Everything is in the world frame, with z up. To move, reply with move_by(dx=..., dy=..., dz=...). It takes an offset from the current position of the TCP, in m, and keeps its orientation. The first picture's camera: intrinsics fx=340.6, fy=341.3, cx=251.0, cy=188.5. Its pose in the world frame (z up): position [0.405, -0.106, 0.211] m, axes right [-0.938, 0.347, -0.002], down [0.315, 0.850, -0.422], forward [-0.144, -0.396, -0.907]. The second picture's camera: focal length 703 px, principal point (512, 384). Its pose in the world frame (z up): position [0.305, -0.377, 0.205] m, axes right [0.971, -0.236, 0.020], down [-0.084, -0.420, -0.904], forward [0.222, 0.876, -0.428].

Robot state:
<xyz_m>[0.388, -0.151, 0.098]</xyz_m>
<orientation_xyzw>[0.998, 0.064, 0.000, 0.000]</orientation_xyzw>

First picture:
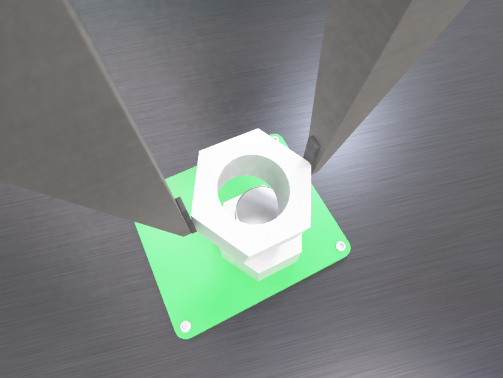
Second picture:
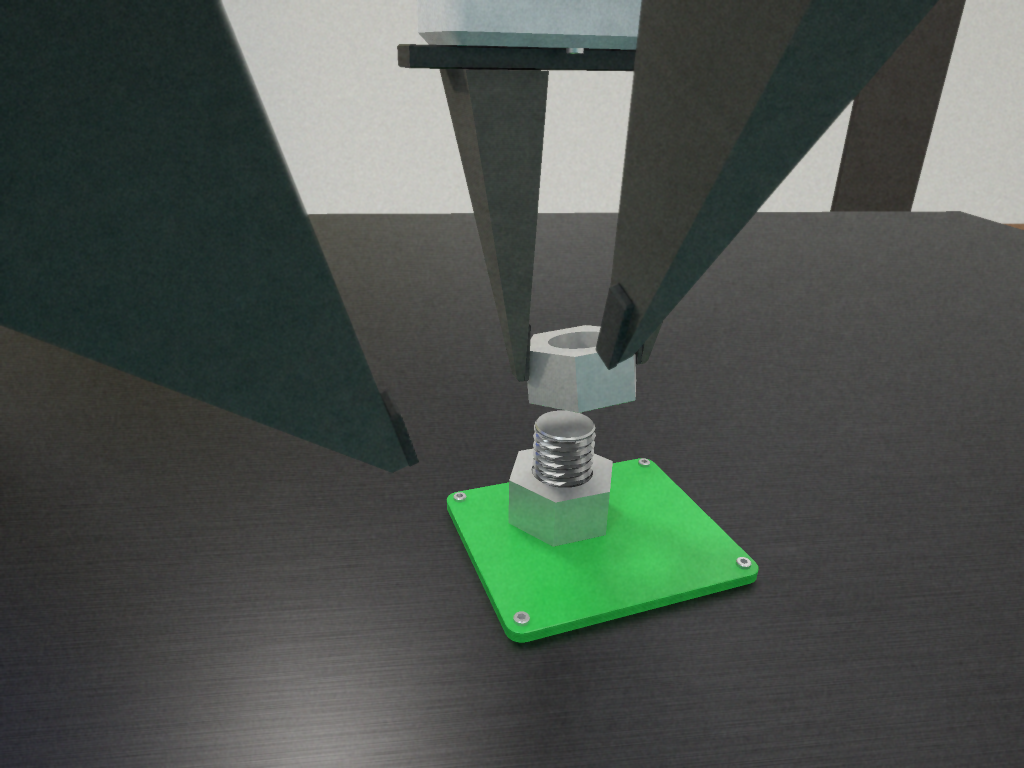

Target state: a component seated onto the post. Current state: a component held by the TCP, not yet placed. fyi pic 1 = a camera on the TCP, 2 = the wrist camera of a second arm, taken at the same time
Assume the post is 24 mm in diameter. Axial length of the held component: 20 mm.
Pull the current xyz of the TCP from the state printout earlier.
[0.388, -0.151, 0.098]
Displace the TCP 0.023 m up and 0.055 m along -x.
move_by(dx=-0.055, dy=0.000, dz=0.023)
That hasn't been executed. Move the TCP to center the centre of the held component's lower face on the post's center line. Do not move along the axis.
move_by(dx=-0.007, dy=0.000, dz=0.000)
